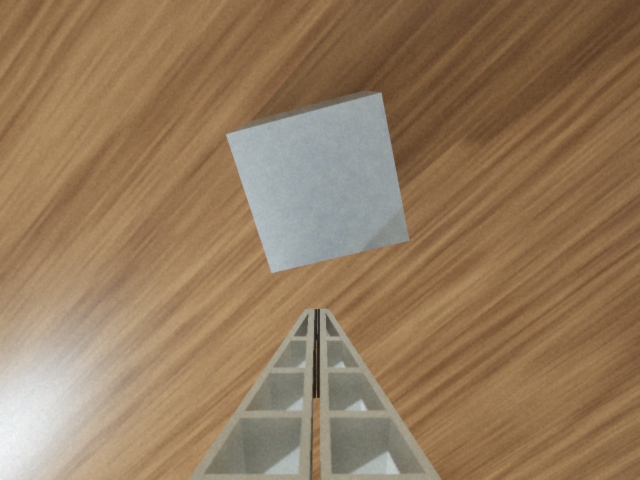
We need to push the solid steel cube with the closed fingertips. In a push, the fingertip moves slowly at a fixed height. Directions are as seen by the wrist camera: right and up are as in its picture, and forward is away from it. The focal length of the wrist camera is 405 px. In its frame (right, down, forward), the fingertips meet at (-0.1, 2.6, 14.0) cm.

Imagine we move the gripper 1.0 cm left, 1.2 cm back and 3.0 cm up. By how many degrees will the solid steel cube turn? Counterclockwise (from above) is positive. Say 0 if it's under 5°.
-21

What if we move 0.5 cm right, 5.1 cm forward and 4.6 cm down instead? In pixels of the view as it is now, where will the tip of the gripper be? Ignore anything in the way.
(327, 392)

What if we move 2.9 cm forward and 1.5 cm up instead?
(317, 266)
